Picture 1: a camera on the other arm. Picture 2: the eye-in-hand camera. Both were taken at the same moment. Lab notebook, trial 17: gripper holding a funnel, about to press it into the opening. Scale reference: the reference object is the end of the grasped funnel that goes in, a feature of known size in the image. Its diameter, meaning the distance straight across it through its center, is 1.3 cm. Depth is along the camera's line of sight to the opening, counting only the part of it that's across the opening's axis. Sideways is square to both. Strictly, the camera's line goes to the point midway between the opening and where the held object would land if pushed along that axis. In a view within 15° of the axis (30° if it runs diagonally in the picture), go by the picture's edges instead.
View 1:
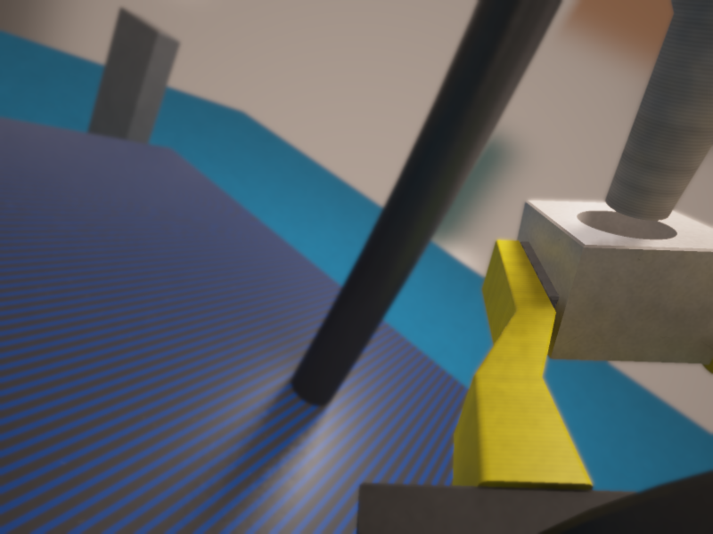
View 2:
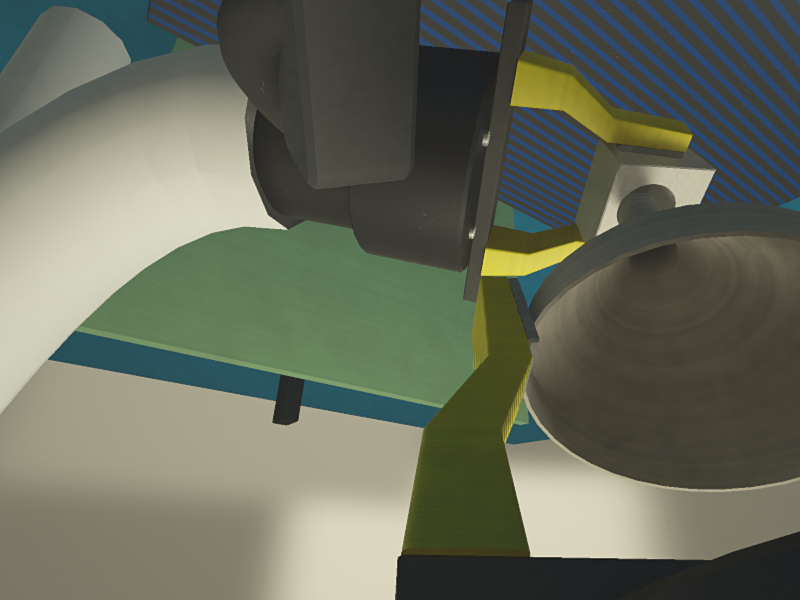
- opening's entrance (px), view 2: (645, 210)
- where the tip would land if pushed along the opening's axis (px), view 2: (632, 202)
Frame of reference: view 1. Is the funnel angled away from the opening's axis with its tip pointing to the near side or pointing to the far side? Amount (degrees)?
far side, 9°
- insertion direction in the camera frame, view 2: [0.09, -0.60, 0.80]
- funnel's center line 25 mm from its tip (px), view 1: (710, 53)
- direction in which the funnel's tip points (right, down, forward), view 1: [-0.02, 0.81, 0.59]
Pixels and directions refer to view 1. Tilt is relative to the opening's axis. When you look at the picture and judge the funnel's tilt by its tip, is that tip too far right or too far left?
The tip is too far left.
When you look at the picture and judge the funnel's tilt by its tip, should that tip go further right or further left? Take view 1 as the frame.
The tip should go further right.
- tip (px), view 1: (636, 206)
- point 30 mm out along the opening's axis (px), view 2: (684, 259)
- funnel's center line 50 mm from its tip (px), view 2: (668, 302)
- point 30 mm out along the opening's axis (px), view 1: (681, 53)
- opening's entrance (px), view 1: (624, 223)
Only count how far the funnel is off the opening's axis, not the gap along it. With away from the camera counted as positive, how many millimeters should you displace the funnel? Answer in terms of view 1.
5 mm
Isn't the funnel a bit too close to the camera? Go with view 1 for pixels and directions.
Yes
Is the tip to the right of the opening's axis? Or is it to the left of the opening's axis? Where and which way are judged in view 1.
right
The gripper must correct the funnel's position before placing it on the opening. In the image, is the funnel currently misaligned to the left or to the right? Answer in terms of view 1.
To the right
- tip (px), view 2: (637, 209)
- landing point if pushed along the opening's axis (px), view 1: (627, 232)
